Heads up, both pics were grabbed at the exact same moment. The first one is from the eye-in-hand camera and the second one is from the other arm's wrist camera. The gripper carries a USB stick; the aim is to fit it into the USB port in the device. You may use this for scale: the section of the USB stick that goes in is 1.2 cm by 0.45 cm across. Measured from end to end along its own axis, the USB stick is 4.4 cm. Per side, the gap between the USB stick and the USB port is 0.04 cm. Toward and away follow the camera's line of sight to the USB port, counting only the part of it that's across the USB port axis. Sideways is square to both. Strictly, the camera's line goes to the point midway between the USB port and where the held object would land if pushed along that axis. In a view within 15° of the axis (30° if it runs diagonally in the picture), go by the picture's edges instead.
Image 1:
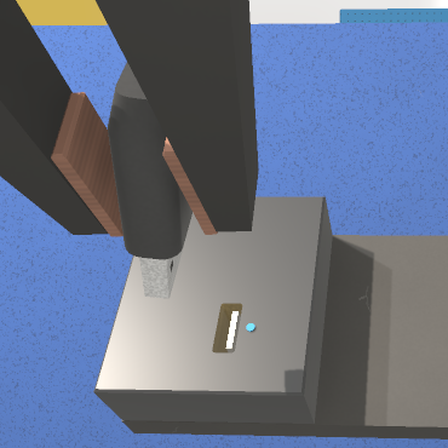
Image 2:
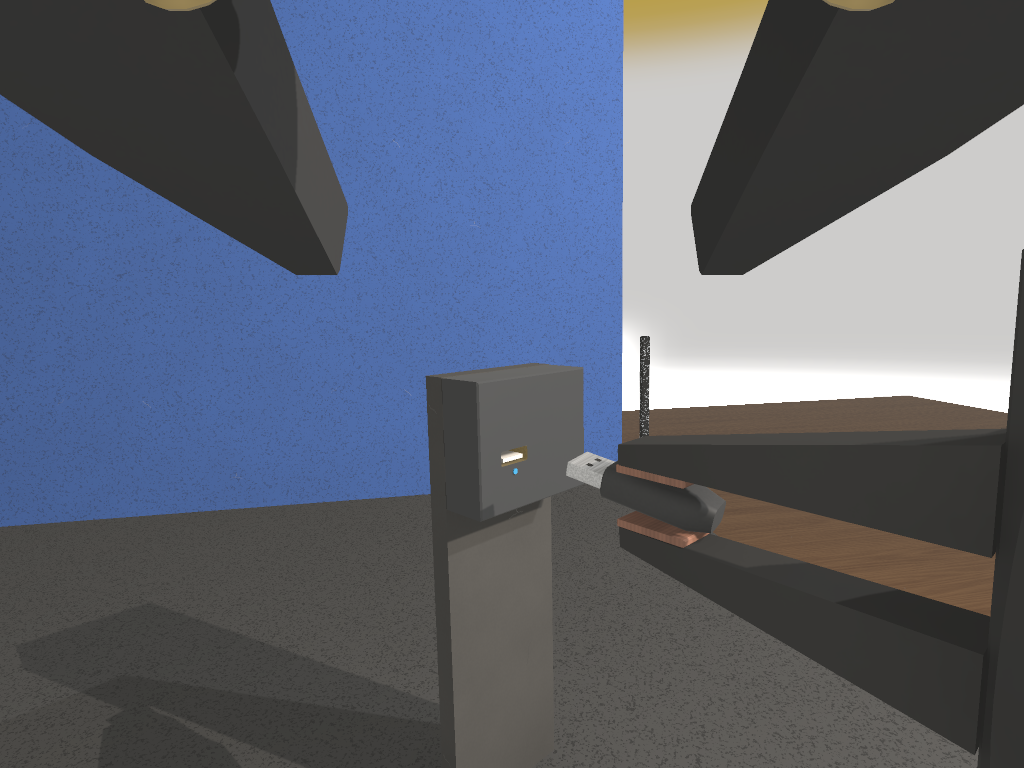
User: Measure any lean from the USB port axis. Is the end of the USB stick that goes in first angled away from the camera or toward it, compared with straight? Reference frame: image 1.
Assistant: toward
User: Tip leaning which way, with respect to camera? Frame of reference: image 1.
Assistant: Toward the camera.
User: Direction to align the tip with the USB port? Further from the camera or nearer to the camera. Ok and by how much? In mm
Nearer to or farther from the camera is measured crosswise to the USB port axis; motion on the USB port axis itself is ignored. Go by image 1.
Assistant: Further, 2 mm
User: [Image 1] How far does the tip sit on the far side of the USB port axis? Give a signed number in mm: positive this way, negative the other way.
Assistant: -2
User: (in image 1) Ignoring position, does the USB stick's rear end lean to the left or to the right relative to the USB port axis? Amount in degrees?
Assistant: Right, 16°
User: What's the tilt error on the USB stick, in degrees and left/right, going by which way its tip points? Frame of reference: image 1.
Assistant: 16° left
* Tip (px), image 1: [163, 273]
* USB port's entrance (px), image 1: [227, 327]
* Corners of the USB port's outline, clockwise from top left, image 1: [221, 303], [243, 303], [234, 352], [211, 352]
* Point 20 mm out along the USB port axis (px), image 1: [205, 283]
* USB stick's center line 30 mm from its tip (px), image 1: [152, 150]
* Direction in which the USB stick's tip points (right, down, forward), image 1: [-0.18, 0.69, 0.71]
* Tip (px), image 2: [576, 463]
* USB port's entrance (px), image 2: [514, 456]
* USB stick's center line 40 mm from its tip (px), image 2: [705, 512]
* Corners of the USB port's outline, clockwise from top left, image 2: [501, 452], [527, 445], [527, 459], [501, 467]
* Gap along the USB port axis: 31 mm
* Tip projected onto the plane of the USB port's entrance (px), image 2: [504, 447]
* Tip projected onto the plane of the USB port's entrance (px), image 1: [206, 346]
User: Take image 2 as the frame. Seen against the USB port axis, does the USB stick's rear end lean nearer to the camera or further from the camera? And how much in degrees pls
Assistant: Further, 14°
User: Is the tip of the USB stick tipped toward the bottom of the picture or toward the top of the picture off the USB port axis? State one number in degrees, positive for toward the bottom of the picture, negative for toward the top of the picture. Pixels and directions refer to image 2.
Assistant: -7
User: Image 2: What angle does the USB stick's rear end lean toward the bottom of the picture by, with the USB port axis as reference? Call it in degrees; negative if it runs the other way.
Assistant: 7
